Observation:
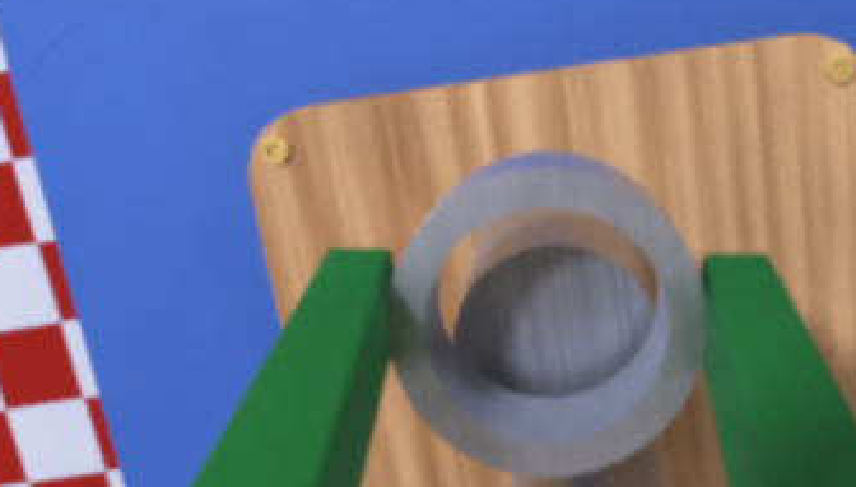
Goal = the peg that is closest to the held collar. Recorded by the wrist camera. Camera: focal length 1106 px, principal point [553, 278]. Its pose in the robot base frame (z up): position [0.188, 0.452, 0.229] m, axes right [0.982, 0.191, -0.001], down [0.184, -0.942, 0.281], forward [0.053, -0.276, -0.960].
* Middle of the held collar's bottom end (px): [548, 294]
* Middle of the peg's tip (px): [555, 344]
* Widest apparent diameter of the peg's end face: 205 px
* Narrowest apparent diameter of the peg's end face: 192 px
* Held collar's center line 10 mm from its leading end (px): [547, 317]
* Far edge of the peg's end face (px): [555, 438]
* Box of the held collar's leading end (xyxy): [405, 151, 691, 429]
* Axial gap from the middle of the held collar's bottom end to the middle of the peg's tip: 2.7 mm
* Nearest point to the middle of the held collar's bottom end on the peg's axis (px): [555, 352]
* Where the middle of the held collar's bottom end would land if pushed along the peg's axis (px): [548, 287]
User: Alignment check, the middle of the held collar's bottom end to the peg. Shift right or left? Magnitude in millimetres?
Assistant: Right, 0.9 mm
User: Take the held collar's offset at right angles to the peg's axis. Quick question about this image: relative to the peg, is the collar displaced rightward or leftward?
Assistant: It's displaced leftward.
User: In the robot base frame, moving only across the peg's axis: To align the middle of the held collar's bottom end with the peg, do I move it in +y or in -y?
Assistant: -y
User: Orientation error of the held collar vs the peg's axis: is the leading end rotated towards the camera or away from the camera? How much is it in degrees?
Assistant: Away, 2.9°
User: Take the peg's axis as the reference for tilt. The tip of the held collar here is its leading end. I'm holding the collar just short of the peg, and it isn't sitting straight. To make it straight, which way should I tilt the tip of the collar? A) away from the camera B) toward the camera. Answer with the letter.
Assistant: B
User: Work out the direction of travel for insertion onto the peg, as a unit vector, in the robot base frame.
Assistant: [0.00, 0.00, -1.00]
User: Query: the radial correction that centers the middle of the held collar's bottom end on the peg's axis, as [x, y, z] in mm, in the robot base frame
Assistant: [2.2, -6.7, 0.0]
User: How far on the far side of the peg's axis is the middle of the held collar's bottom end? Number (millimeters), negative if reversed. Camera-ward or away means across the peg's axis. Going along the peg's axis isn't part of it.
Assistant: -7.0
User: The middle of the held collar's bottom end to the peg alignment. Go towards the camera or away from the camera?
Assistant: Away
